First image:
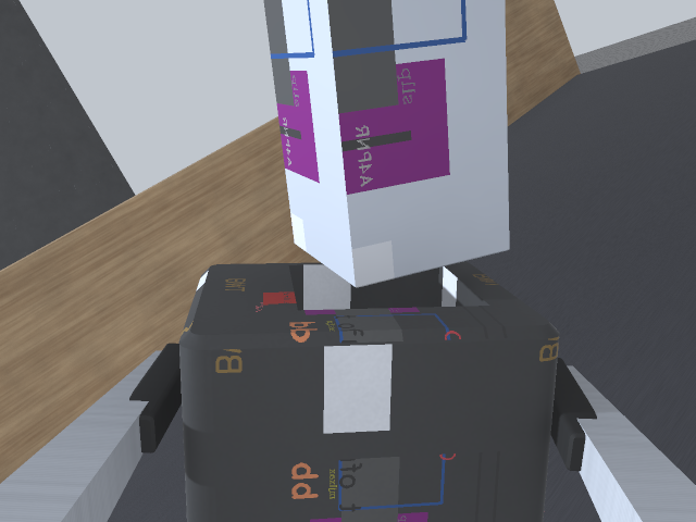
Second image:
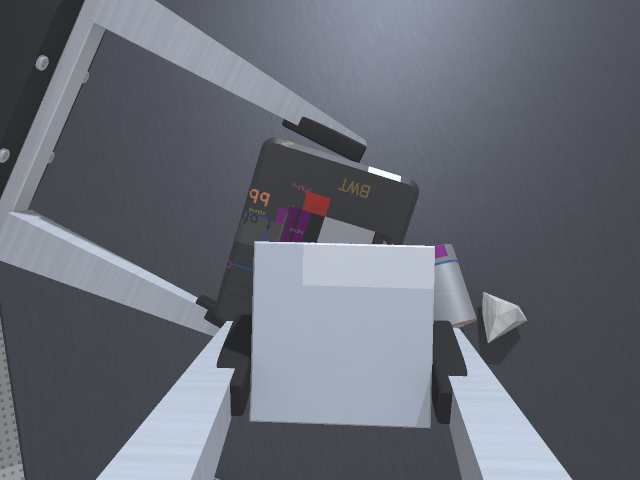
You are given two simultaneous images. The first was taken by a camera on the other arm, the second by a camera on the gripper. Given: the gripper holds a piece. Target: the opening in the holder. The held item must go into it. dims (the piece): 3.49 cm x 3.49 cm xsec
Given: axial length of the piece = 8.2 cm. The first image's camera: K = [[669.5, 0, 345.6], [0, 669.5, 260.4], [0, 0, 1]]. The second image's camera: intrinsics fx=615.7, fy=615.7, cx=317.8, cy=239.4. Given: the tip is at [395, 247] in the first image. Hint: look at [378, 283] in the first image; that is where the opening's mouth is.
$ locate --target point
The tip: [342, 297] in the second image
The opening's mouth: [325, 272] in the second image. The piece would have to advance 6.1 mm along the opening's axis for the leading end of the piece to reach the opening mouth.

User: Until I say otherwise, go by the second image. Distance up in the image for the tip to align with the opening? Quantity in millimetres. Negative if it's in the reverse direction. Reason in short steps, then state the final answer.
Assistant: Tip at [342, 297], opening at [325, 272]
Gap along the axis ≈ 6.1 mm
Pushed straight in, it lands at [342, 292]
Its miss has a component of 20.2 px down in the image
Scale that way ≈ 2.93 px/mm
Offset = 20.2 / 2.93 = 6.9 mm
Final answer: +6.9
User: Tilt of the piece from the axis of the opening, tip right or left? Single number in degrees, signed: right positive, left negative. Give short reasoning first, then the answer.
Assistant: Tip at [342, 297]
50 mm back along its center line: [342, 314]
If it were straight, that would be at [352, 343]
The difference has a component of 10.3 px left
At about 4.07 px/mm, that's 10.3 / 4.07 = 2.5 mm
Its rear end leans asin(2.5 / 50) = 3° that way, so its tip points right
Final answer: +3
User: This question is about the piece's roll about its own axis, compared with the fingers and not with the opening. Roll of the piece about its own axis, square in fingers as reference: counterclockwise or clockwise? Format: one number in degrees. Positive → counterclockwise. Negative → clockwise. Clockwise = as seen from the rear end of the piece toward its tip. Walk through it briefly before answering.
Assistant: Across its tip, its midline runs from [289, 295] to [396, 298]
Square in the fingers, that would run from [289, 295] to [396, 298]
So it's rolled about 0°
Final answer: 0
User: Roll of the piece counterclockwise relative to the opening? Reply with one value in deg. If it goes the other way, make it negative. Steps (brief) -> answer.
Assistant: Across its tip, its midline runs from [289, 295] to [396, 298]
Matched to the opening, that would run from [291, 280] to [394, 313]
So it's rolled about 16° counterclockwise
Final answer: +16
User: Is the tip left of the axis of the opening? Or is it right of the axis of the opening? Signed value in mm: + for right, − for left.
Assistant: +5.7
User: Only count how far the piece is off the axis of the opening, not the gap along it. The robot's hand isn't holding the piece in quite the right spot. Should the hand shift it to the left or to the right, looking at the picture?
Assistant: It should shift it to the left.
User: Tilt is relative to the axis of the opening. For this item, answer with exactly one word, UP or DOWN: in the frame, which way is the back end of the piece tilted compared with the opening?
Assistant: UP
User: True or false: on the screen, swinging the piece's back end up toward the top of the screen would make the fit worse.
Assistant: True
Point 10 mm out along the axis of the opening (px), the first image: [379, 236]
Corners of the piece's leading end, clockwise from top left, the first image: [294, 244], [424, 216], [509, 250], [355, 288]
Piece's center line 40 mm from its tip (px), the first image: [380, 58]
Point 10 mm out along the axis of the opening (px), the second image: [325, 278]
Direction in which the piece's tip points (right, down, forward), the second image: [0.04, 0.01, 1.00]
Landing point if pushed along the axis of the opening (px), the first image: [394, 274]
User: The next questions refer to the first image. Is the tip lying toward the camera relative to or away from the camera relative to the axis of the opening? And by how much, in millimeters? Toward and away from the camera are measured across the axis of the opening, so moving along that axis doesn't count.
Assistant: Away, 8.3 mm
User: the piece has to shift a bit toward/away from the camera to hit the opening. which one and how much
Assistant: toward, 8.3 mm
